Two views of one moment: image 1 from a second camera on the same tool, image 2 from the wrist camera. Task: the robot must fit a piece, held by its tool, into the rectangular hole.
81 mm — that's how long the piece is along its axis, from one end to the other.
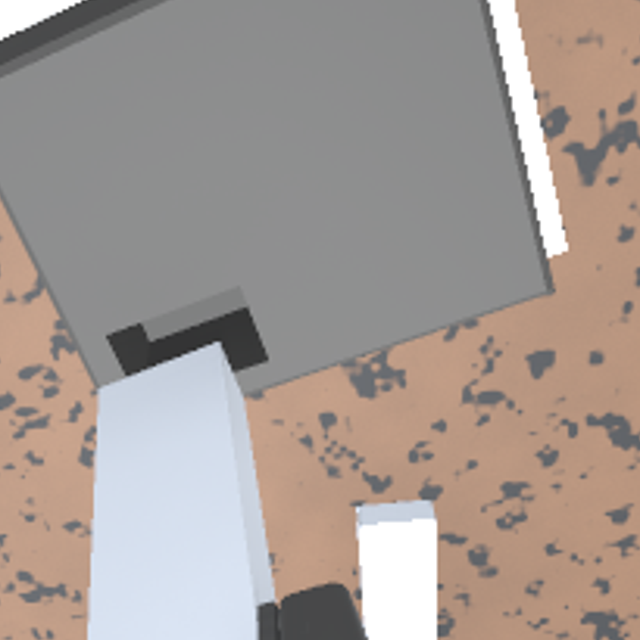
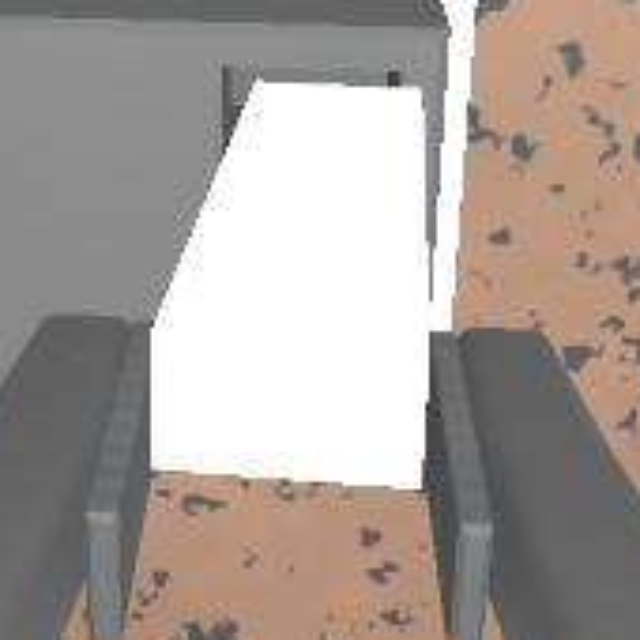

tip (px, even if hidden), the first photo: (171, 391)
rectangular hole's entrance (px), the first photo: (187, 348)
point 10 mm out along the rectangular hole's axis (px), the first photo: (185, 373)
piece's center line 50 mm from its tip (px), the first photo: (181, 565)
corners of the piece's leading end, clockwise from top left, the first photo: (104, 388), (216, 344), (237, 394), (129, 435)
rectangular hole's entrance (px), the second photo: (309, 119)
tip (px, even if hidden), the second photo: (336, 126)
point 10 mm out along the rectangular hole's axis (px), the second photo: (309, 144)
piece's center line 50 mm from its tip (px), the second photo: (311, 269)
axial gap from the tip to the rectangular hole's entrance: 9.7 mm
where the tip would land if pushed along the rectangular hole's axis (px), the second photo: (335, 103)
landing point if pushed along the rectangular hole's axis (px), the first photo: (174, 366)
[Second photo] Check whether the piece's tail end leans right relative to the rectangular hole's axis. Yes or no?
no
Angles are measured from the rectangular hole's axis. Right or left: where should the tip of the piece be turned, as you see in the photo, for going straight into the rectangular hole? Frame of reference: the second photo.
left
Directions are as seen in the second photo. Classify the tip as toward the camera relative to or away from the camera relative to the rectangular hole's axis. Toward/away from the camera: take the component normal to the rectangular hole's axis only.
toward
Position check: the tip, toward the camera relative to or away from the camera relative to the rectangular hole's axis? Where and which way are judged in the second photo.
toward
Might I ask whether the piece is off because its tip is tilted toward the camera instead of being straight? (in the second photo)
No
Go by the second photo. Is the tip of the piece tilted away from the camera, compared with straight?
Yes
